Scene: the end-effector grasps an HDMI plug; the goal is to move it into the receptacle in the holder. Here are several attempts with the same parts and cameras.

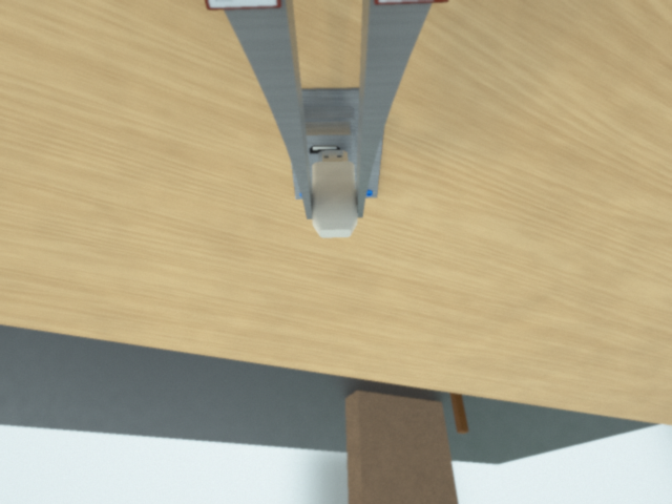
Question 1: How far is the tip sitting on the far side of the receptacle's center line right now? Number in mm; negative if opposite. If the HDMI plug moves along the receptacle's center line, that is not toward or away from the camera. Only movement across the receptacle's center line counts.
0.9

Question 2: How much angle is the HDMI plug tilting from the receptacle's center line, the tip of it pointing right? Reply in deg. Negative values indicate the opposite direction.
-0.7

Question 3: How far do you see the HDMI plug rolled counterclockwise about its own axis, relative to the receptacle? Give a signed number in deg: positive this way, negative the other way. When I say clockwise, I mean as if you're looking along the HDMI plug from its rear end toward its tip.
-0.1

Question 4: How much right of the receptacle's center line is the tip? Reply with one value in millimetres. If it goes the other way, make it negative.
3.8

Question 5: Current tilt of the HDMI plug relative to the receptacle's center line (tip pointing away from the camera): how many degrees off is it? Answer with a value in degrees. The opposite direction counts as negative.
-6.8
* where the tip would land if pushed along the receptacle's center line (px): [332, 150]
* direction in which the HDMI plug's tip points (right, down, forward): [-0.03, -0.87, 0.50]

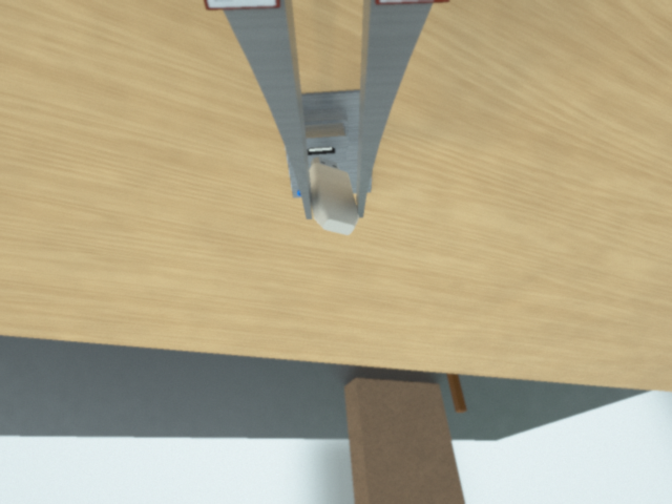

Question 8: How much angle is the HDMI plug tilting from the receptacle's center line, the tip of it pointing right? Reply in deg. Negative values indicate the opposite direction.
-3.7

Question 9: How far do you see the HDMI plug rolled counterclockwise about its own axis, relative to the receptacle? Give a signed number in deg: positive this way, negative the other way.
-27.9

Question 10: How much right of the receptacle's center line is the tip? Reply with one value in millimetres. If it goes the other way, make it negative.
2.0

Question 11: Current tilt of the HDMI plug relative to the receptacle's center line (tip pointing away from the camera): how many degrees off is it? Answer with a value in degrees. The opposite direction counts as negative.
6.5
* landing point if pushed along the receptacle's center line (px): [324, 150]
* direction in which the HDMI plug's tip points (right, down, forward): [-0.14, -0.74, 0.66]

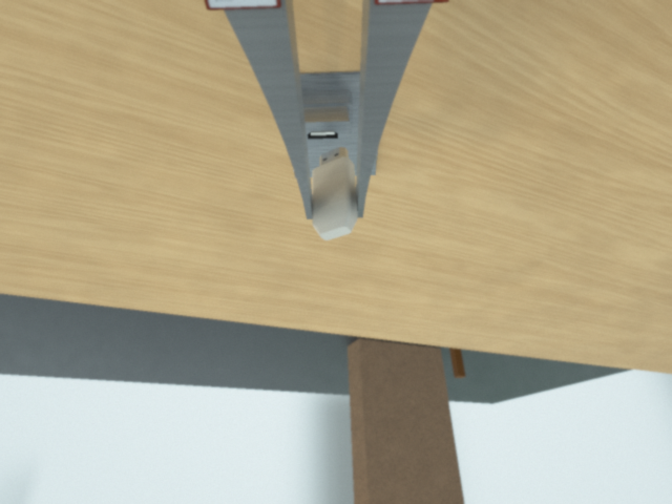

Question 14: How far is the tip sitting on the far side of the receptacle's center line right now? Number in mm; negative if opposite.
2.7

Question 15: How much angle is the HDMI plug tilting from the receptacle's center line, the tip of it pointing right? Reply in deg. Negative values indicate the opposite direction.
0.0

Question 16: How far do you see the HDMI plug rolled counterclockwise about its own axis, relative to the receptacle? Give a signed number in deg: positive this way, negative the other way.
28.2

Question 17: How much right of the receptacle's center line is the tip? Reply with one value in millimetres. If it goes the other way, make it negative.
4.6

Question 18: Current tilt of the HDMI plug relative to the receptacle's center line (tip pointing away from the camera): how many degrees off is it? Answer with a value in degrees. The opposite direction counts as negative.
0.0
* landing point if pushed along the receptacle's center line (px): [332, 138]
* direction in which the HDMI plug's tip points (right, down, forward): [-0.03, -0.87, 0.50]

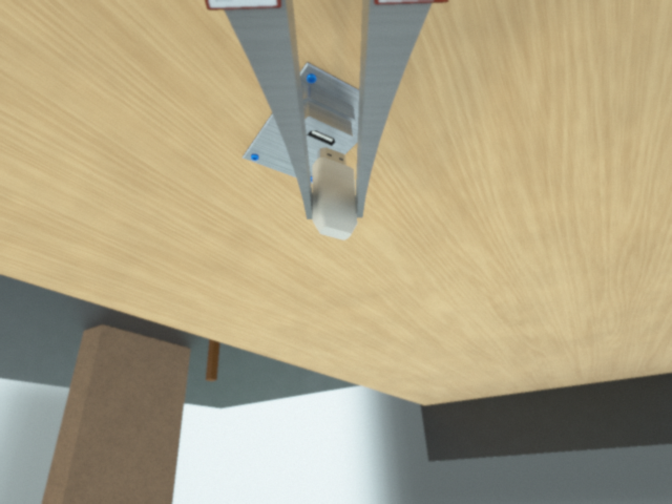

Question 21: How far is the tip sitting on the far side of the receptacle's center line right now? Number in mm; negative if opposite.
0.5

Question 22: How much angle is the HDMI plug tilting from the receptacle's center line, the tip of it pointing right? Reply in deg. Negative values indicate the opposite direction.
1.4

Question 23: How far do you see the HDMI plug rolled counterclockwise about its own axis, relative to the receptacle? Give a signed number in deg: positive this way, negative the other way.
5.0

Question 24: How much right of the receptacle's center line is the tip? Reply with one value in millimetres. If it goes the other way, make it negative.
4.5

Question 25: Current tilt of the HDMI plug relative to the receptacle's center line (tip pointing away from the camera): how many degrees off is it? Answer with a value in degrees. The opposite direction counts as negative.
1.1
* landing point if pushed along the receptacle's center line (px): [331, 137]
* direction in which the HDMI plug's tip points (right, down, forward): [-0.03, -0.87, 0.50]

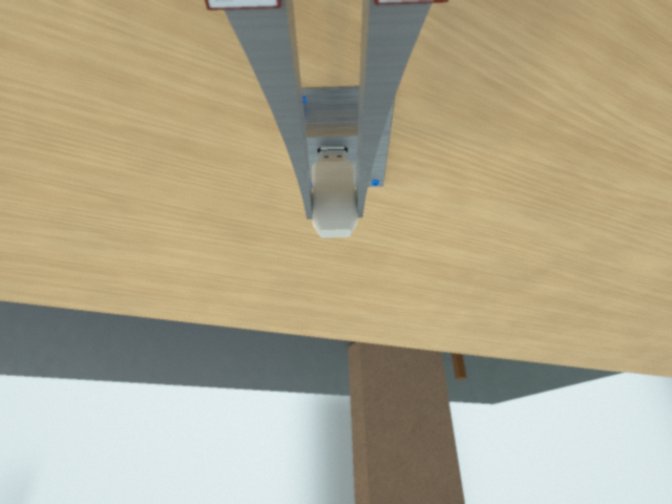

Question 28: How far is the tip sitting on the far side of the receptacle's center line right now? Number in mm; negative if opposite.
0.0

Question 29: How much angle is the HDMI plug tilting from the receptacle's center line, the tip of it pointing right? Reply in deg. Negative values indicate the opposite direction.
0.0

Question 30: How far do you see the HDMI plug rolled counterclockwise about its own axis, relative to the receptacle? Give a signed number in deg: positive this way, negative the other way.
0.0

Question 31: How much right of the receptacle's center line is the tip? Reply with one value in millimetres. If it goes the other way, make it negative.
0.0

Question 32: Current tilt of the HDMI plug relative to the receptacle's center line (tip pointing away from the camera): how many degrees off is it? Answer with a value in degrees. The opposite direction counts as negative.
0.0
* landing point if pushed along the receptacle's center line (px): [332, 149]
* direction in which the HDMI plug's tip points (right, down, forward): [-0.03, -0.87, 0.50]

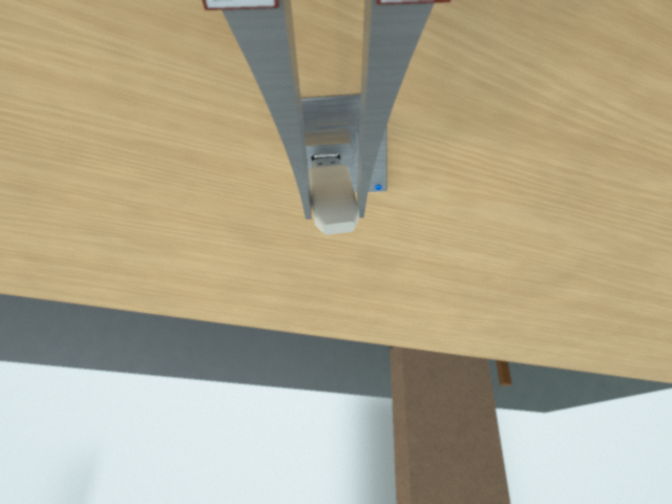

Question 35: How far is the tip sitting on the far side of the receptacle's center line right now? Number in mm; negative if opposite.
0.3

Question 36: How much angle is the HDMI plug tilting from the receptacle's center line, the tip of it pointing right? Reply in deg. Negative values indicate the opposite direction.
-8.9

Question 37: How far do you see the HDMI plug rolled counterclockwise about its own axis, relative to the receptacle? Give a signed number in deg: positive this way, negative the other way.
-5.4

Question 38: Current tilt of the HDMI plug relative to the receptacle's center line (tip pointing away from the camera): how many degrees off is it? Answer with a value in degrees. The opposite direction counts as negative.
10.8
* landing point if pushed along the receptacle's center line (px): [325, 157]
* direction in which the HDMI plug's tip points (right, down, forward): [-0.14, -0.76, 0.64]

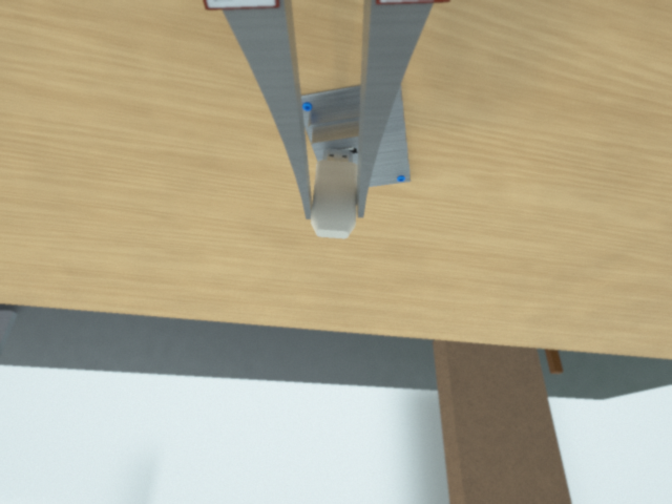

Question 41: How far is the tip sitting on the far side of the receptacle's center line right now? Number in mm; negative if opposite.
-0.1

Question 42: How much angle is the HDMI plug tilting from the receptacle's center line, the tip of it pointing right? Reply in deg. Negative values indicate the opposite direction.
2.7

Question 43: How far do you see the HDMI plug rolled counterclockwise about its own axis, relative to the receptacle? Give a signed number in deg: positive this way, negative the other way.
-15.5

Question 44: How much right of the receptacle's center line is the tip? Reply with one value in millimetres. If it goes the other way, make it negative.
-1.6

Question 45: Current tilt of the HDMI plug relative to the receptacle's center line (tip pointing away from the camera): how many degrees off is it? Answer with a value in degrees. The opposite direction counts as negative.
-0.7
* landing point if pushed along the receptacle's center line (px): [338, 151]
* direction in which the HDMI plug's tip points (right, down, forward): [0.06, -0.88, 0.47]
